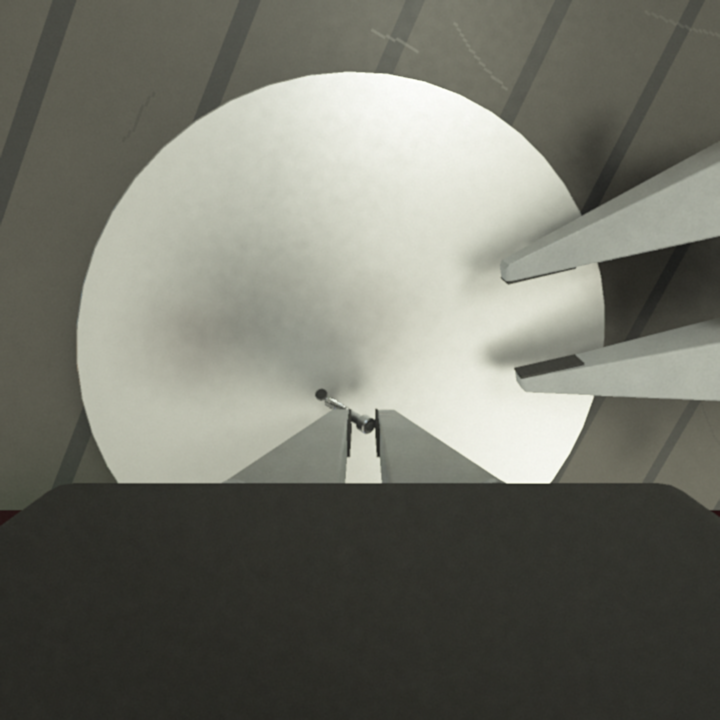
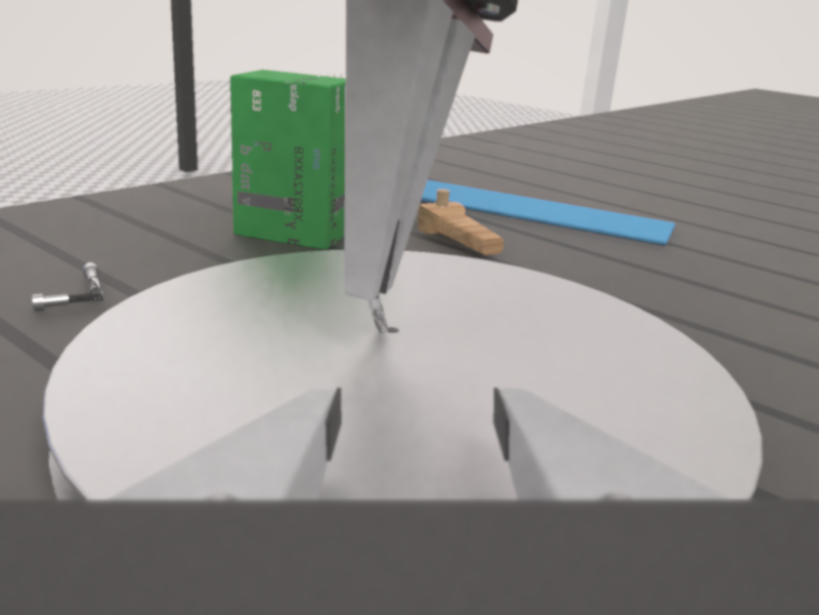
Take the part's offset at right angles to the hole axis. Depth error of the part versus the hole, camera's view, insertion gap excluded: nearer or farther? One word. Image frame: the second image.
nearer
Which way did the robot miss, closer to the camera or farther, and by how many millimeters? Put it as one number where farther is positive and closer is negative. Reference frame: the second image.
-1 mm
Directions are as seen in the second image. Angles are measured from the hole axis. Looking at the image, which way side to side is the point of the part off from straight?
Right
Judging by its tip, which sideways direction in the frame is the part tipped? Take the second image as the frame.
Right
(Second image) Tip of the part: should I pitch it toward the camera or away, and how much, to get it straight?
Toward, 25°
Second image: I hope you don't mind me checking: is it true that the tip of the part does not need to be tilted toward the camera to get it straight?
No
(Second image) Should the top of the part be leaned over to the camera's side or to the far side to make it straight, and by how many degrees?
To the far side, 25 degrees.
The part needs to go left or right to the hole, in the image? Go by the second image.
Right
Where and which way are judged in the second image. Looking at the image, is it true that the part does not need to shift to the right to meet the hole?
No
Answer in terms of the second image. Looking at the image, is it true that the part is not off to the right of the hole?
Yes
